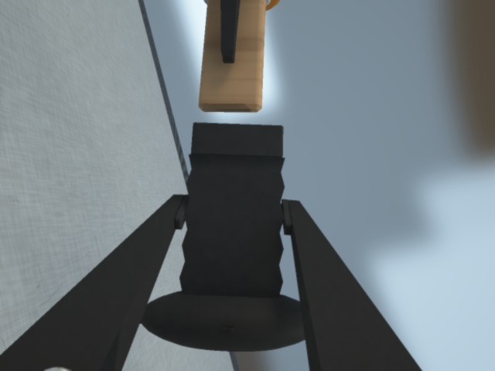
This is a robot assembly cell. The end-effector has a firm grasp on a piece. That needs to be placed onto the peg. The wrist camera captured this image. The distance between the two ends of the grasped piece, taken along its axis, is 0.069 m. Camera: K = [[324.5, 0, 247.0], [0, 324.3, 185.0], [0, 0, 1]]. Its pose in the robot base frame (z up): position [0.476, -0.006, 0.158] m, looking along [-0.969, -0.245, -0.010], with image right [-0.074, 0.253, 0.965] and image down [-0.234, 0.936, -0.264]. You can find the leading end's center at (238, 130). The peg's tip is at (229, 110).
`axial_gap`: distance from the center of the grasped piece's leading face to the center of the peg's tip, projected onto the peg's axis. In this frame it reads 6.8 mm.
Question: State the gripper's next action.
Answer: Tilt the piece's tail end 3° toward the camera, pivoting on its leading end. Roll it 4° counterclockwise, as seen from its tail end. Shift the piece 3 mm left and 1 mm toward the camera. Then push it straight on.
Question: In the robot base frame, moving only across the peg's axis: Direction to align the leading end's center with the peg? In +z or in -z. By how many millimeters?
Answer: 3 mm -z
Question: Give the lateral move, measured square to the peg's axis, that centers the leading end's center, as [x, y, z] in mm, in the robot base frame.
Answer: [1.3, -1.0, -3.2]
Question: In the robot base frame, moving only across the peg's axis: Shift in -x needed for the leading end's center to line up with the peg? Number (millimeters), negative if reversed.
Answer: -1
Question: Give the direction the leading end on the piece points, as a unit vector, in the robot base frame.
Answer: [0.05, -0.95, 0.29]
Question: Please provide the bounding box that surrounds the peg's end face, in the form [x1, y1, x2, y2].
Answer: [201, 108, 257, 112]
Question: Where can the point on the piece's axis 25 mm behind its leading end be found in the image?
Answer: (235, 201)
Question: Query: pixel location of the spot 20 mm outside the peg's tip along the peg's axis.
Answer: (226, 165)
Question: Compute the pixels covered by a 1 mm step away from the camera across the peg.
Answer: 1.3
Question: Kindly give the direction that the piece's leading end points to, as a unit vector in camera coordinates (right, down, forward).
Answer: [0.04, -0.98, 0.19]
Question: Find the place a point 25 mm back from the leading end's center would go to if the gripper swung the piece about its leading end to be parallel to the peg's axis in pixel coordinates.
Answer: (234, 201)
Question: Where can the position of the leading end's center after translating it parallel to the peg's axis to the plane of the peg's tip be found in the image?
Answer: (239, 112)
